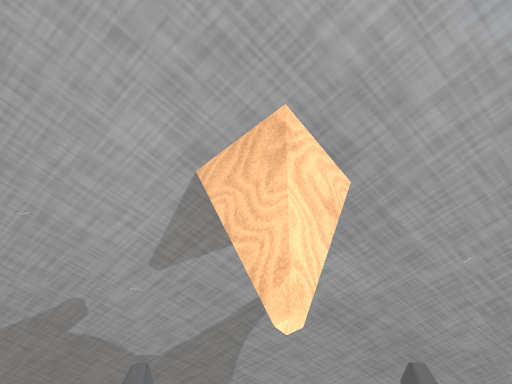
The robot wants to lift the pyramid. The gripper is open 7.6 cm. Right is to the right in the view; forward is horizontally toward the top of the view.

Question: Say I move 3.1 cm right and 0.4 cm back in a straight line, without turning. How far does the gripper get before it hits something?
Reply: All the way
